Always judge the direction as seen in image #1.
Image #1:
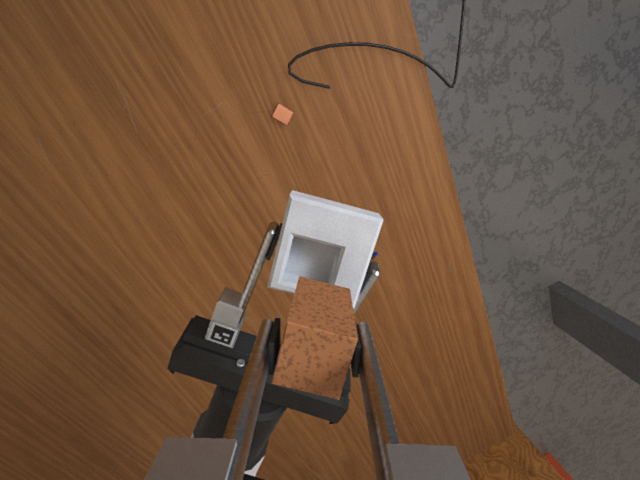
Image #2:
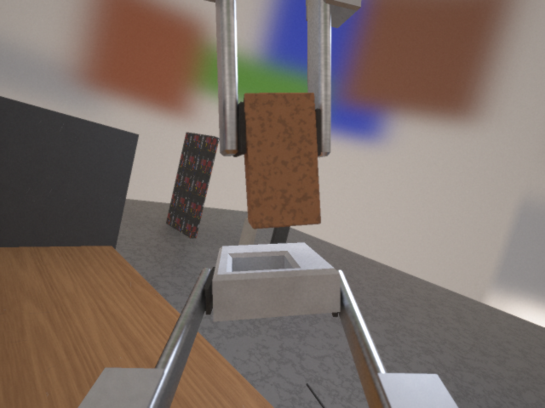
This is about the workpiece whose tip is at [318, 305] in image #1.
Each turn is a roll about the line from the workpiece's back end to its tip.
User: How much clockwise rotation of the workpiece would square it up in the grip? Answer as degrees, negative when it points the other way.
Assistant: -12
